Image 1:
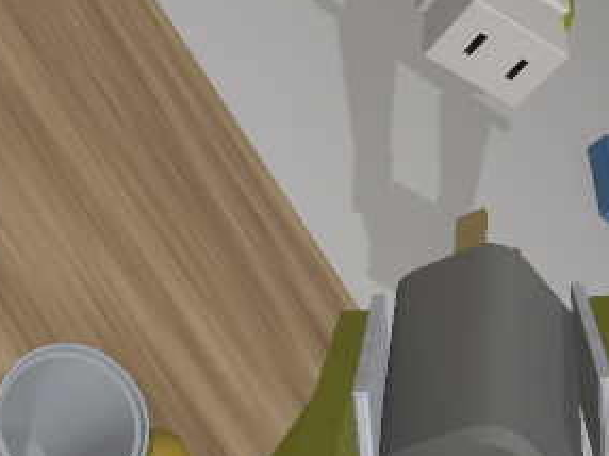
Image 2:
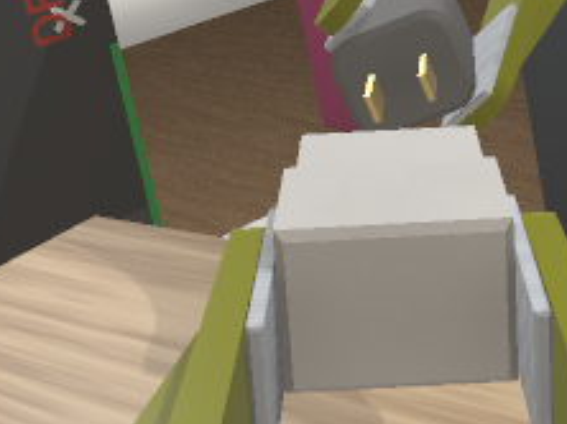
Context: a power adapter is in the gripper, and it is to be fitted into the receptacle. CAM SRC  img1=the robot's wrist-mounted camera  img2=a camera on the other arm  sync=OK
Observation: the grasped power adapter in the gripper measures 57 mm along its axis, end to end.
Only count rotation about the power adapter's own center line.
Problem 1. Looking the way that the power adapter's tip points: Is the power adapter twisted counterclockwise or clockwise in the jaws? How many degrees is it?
30° counterclockwise
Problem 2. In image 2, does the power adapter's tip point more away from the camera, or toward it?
Toward
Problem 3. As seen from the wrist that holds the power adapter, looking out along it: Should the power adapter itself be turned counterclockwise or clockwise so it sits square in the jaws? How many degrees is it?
30° clockwise
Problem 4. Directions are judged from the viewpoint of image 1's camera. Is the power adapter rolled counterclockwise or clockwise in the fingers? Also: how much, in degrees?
30° counterclockwise
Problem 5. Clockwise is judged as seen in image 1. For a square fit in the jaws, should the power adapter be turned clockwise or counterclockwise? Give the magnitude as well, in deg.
30° clockwise
